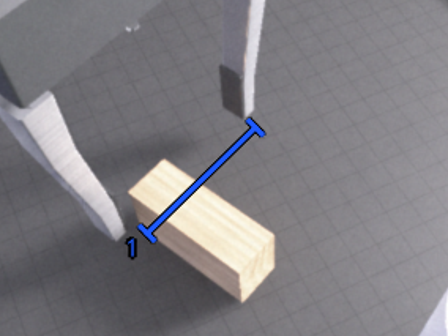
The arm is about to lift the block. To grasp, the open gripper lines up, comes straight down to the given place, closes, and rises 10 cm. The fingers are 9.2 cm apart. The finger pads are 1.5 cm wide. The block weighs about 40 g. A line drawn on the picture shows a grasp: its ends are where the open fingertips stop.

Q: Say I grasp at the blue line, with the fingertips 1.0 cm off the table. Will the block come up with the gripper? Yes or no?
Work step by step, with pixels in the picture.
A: Open fingertips: [147, 233] and [255, 127]
Way in: clear.
The fingers overlap it by 2.4 cm from their tips.
Width at the pads: 3.1 cm
Once gripped, the pads press on it about 10° from head-on.
Weight: about 40 g
Center of mass: [203, 231], 2.6 cm horizontally from the middle of where it's gripped
The pads can hold that.
Answer: Yes
